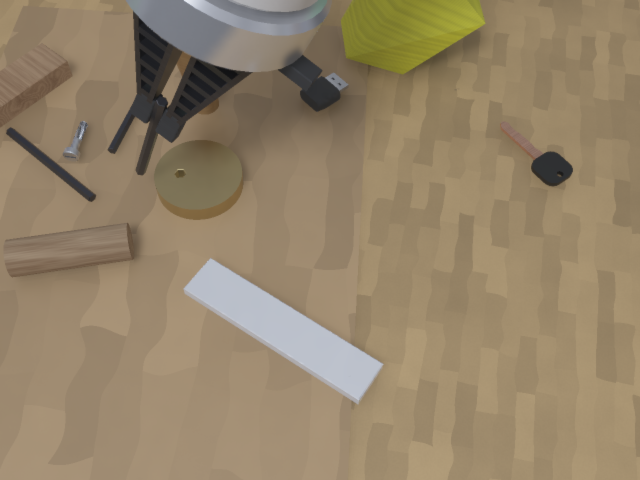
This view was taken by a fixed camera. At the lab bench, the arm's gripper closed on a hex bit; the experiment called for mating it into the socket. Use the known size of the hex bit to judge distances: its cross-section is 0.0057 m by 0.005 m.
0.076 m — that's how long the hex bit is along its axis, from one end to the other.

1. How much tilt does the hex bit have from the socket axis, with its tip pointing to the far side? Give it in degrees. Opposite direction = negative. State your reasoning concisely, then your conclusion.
Tip at (140, 171)
50 mm back along its center line: (153, 128)
If it were straight, that would be at (121, 108)
The difference has a component of 20.6 px to the near side
At about 1.53 px/mm, that's 20.6 / 1.53 = 13.5 mm
Its back end leans asin(13.5 / 50) = 16° that way, so its tip points to the far side
Answer: 16
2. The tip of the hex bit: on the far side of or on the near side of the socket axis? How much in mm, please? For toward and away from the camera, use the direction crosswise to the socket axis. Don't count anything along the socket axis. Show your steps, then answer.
Tip at (140, 171), socket at (180, 173)
Gap along the axis ≈ 14.3 mm
Pushed straight in, it lands at (145, 186)
Its miss has a component of 5.1 px to the near side
Scale that way ≈ 1.4 px/mm
Offset = 5.1 / 1.4 = 3.6 mm
Answer: 3.6 mm to the near side
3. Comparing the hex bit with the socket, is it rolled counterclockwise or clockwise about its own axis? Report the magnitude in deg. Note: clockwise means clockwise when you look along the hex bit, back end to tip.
Can't tell exactly from this view: somewhere between 16° clockwise and 14° counterclockwise. A closer look or another angle would help.
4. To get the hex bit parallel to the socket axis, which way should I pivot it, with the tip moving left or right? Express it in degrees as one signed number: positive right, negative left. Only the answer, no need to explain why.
15
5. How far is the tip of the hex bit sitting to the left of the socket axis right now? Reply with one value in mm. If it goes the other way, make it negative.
20.8
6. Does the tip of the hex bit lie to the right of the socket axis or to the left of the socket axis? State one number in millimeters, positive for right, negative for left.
-20.8
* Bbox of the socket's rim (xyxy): [174, 169, 185, 177]
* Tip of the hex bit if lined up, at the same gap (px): (176, 157)
